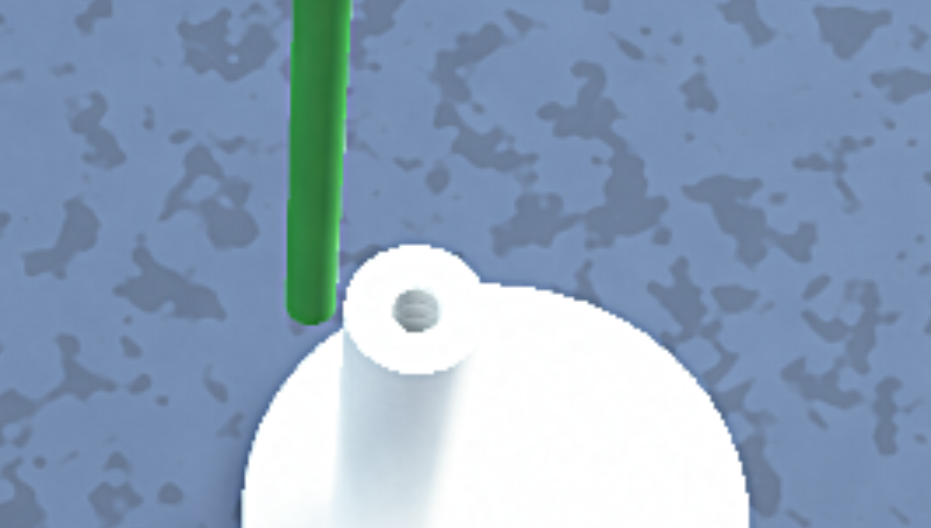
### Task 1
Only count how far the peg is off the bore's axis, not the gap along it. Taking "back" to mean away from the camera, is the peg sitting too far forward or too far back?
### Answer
too far forward
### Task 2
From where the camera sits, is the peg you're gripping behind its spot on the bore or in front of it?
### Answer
In front
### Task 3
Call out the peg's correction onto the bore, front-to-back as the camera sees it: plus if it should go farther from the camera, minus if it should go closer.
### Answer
+7.8 mm
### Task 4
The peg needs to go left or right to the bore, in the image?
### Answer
Right
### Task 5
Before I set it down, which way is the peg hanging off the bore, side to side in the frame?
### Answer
Left
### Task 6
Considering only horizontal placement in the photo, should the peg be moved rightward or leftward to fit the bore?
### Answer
It should be moved rightward.
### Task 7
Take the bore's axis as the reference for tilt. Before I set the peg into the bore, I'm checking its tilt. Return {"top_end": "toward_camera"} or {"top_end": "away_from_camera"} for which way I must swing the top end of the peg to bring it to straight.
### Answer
{"top_end": "toward_camera"}
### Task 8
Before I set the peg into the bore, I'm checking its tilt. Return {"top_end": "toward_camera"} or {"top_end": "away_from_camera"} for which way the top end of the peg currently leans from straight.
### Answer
{"top_end": "away_from_camera"}
